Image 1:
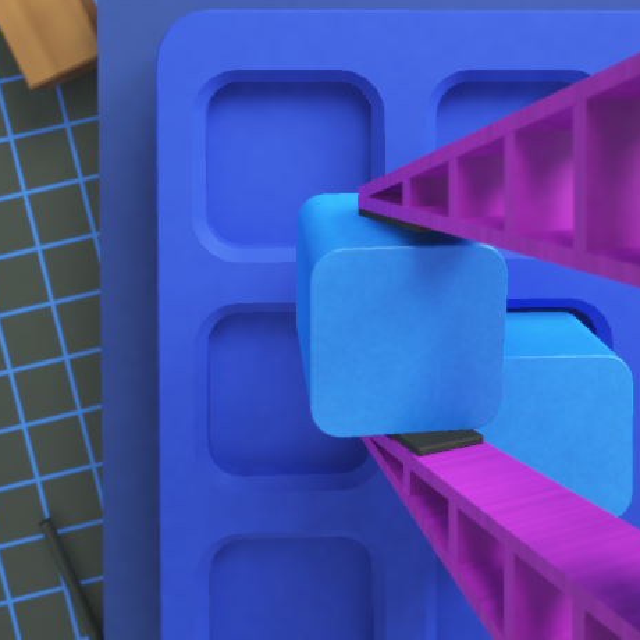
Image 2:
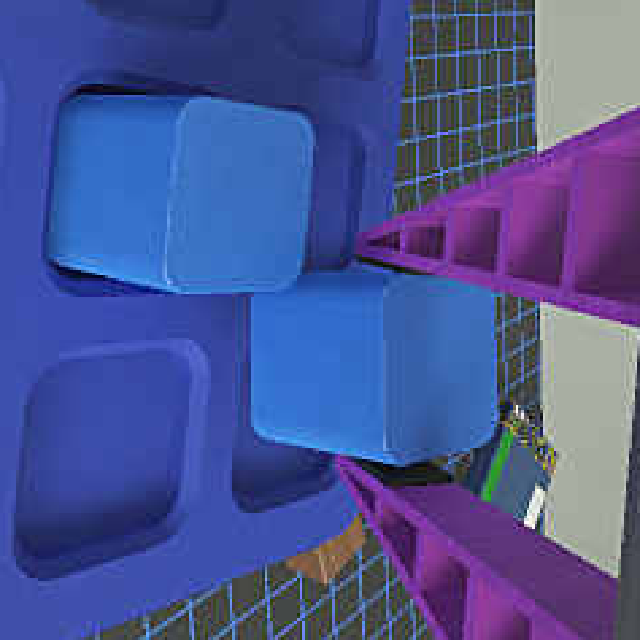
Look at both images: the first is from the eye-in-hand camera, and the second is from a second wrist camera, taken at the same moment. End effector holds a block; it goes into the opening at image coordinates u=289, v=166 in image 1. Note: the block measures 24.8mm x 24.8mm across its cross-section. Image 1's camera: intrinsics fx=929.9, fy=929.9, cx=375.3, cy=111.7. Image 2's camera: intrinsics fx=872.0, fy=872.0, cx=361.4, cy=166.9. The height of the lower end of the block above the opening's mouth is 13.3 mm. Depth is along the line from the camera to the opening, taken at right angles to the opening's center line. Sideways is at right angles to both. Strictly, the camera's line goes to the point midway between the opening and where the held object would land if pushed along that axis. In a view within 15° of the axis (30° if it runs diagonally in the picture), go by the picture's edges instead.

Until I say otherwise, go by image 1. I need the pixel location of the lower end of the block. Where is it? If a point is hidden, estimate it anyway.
(377, 271)
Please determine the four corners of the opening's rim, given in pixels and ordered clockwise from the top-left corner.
(203, 81), (372, 81), (373, 248), (204, 250)
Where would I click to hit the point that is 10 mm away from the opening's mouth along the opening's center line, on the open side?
(286, 171)
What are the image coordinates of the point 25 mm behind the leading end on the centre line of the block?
(407, 336)
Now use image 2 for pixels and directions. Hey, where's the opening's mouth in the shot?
(301, 413)
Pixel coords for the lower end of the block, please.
(312, 350)
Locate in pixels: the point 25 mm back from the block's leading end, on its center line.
(434, 361)
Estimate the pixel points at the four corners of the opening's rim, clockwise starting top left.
(252, 342), (357, 330), (343, 475), (236, 509)
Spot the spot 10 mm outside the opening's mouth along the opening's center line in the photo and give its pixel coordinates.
(343, 427)
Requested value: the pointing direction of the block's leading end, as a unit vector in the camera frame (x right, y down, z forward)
[-0.72, 0.08, 0.69]
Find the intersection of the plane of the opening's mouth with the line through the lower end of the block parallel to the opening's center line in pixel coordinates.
(253, 335)
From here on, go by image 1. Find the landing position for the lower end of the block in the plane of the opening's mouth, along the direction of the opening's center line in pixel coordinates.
(372, 255)
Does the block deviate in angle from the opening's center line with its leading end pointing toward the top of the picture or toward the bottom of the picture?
up
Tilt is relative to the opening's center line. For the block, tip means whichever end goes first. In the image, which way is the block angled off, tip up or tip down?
Tip up
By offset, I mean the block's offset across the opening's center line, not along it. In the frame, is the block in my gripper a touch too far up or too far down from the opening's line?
down
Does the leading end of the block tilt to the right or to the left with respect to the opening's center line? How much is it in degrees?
left, 5°
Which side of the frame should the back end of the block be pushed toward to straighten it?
Left
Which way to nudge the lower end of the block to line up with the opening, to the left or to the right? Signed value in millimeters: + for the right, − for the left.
-13.9
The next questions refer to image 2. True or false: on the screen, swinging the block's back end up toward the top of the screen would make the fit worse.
True
